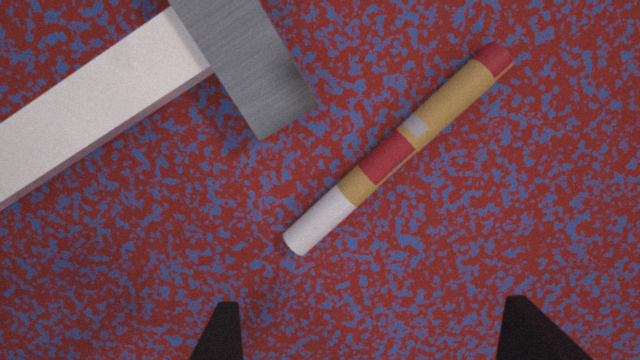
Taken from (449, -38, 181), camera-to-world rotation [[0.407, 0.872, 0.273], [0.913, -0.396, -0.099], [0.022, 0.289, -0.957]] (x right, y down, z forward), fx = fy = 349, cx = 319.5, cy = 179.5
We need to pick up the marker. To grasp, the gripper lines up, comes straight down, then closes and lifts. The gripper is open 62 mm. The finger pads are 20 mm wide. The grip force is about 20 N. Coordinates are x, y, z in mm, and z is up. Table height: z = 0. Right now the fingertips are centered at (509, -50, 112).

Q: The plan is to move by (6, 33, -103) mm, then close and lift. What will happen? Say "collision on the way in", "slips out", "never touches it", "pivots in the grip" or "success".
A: collision on the way in

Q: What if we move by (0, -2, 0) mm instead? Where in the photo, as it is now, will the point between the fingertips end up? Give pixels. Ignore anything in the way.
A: (364, 336)

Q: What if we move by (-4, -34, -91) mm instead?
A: (275, 221)
